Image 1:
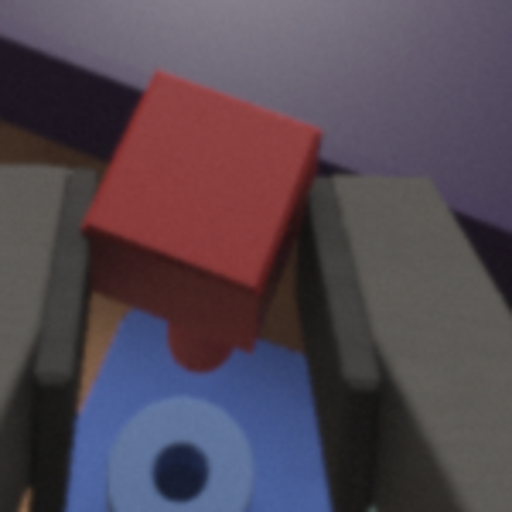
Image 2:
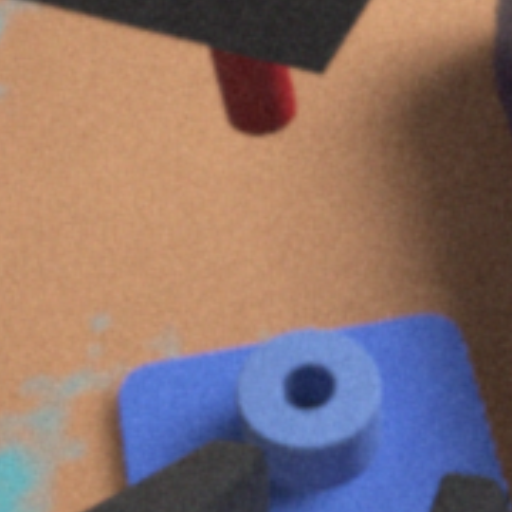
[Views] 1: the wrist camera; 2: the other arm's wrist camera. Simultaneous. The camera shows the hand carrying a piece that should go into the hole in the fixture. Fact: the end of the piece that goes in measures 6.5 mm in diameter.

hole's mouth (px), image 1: (180, 473)
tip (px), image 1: (201, 338)
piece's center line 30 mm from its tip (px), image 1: (204, 221)
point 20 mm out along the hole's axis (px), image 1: (184, 422)
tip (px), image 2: (261, 109)
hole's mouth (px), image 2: (307, 386)
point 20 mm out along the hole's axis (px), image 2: (291, 288)
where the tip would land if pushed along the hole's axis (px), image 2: (307, 393)
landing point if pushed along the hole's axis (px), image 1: (188, 477)
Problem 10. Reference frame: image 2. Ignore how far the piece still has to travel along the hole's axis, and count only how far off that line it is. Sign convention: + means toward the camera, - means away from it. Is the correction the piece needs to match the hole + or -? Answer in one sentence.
The correction is -.
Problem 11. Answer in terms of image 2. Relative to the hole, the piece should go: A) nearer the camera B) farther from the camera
B
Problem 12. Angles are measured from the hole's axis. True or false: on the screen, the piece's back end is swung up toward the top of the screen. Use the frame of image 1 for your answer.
False
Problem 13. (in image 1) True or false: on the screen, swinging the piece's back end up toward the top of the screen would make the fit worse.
False
